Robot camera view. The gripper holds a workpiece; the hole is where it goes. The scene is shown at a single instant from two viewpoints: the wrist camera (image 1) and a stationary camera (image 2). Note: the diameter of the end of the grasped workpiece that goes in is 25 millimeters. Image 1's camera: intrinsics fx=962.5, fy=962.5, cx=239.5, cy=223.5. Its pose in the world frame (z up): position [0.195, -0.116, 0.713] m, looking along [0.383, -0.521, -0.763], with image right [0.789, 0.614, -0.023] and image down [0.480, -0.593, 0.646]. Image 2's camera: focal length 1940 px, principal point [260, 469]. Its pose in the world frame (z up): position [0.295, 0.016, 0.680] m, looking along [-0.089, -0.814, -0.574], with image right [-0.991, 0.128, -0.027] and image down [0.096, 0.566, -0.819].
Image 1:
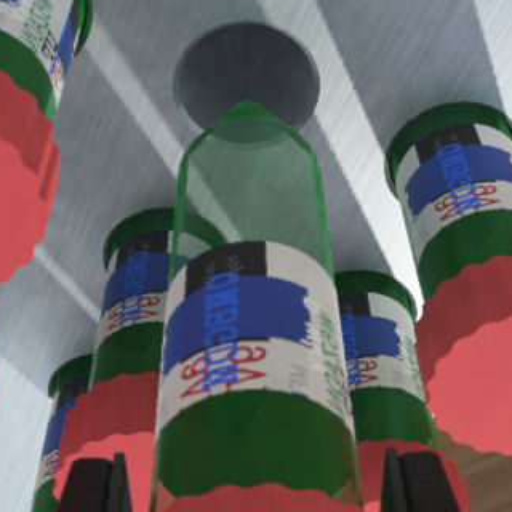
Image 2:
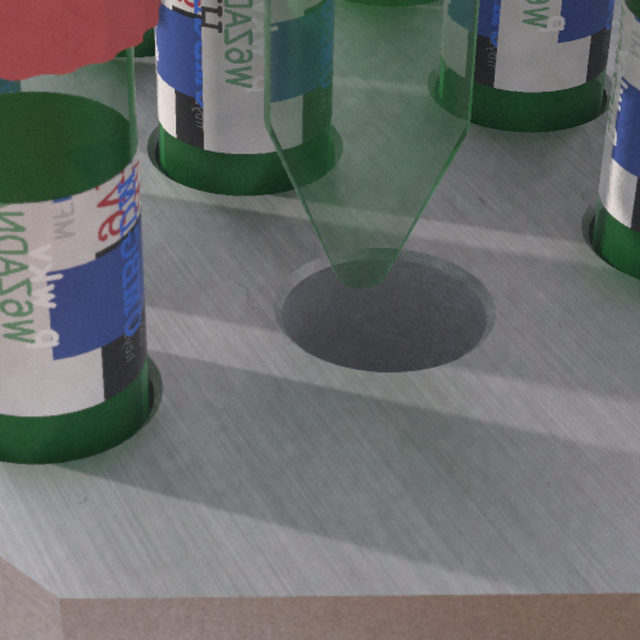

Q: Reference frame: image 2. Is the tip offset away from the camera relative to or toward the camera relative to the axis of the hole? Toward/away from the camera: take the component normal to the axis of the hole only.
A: Away
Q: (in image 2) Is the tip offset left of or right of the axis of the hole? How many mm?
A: Left, 3.2 mm
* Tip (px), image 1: [248, 114]
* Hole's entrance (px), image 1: [246, 88]
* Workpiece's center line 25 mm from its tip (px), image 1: [249, 188]
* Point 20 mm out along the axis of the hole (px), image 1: [247, 143]
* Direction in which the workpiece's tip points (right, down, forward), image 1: [0.00, -0.60, 0.80]
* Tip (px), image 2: [360, 275]
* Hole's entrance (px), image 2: [384, 307]
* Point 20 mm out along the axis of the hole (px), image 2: [391, 170]
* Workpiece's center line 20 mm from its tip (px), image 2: [366, 136]
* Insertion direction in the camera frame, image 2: [0.00, 0.78, 0.63]
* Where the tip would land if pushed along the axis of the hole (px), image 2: [359, 296]
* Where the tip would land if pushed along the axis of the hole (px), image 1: [247, 106]
